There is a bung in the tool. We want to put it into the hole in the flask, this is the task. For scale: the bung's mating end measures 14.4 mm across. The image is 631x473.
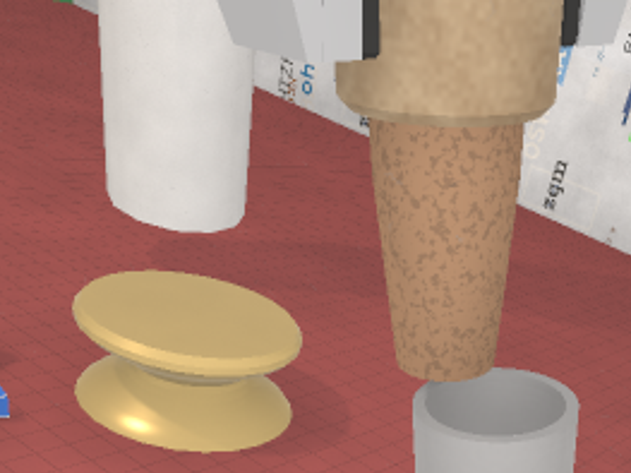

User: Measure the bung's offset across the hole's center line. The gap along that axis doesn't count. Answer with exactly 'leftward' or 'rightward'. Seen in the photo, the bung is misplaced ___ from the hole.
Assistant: leftward

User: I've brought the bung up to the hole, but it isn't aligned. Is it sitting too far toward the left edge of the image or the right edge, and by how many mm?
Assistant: The left edge, 5.5 mm

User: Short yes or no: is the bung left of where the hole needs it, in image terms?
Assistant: Yes

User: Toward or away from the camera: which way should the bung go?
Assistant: Toward the camera

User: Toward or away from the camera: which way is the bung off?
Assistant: Away from the camera

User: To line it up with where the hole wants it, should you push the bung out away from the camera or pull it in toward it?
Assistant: Pull in
